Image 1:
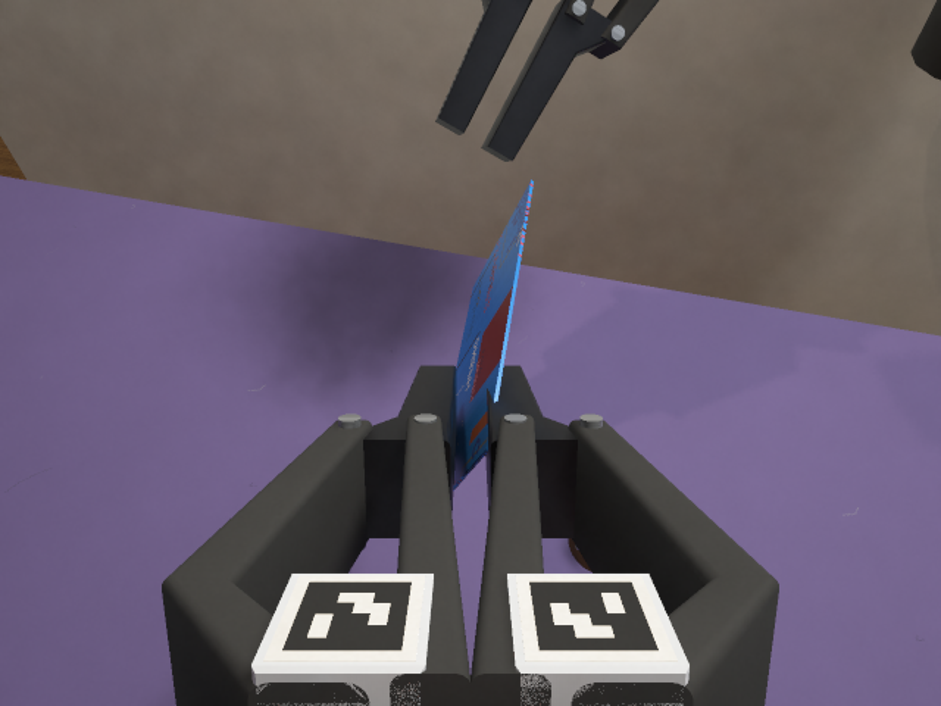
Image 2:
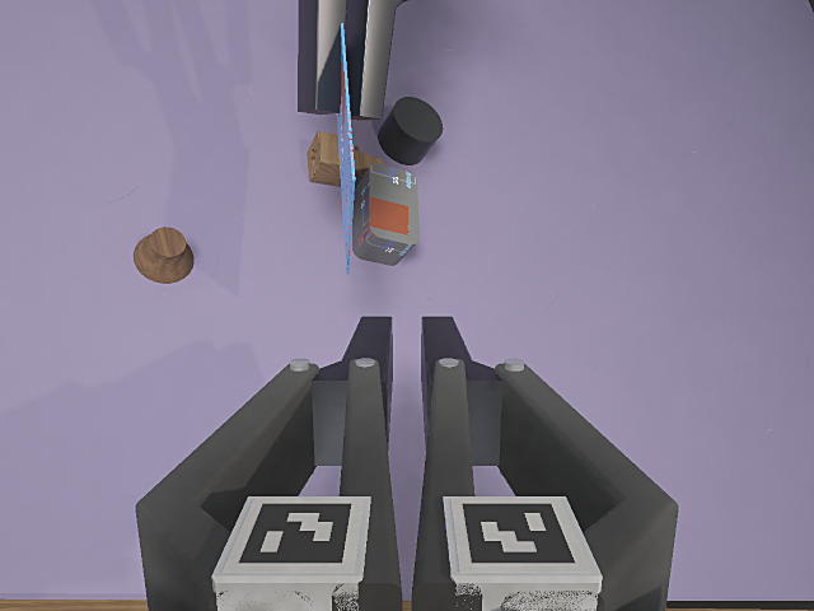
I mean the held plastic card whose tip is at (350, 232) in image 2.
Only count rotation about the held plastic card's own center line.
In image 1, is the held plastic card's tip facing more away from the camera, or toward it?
away
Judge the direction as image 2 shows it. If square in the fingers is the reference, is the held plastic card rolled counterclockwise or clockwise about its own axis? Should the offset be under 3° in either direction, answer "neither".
counterclockwise
